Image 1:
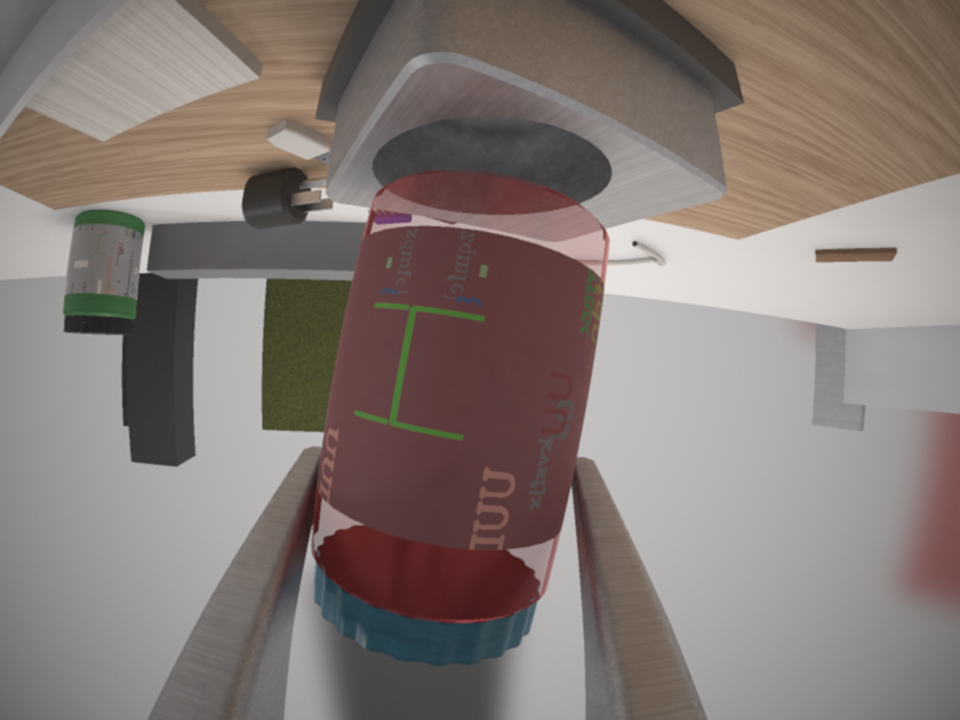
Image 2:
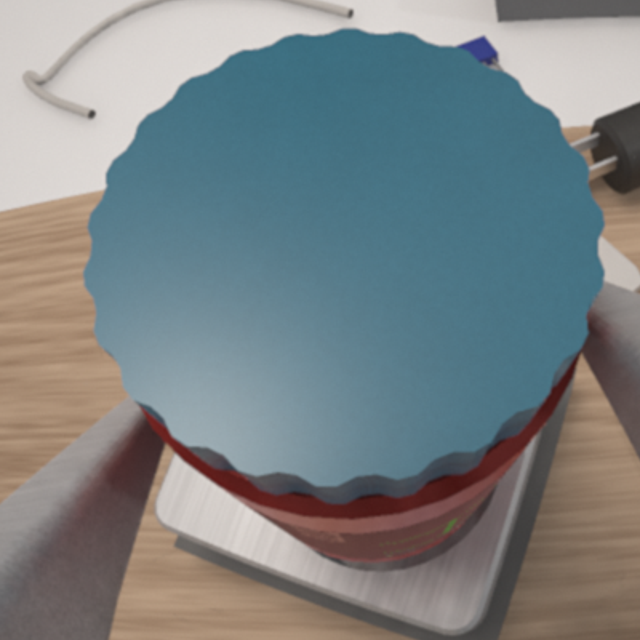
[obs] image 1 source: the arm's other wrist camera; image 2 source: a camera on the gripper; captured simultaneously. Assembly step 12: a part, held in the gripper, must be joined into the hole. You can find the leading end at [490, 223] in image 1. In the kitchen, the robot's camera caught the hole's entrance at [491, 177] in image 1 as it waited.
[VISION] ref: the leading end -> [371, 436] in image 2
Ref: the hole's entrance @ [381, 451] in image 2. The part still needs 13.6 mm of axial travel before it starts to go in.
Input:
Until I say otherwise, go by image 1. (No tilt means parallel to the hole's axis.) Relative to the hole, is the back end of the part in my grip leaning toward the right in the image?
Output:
No
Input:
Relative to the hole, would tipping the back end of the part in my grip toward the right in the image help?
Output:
Yes
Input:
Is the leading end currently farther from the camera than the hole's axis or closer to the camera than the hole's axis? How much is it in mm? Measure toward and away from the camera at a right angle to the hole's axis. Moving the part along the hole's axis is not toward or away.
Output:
0.6 mm farther
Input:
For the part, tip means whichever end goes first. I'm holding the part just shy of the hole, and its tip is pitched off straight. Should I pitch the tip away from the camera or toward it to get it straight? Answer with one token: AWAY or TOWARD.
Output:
TOWARD
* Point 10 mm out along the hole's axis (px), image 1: [491, 210]
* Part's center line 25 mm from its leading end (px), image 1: [474, 313]
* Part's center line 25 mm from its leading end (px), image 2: [367, 409]
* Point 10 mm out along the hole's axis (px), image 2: [374, 441]
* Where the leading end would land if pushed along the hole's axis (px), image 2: [380, 449]
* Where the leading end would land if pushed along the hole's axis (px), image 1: [492, 178]
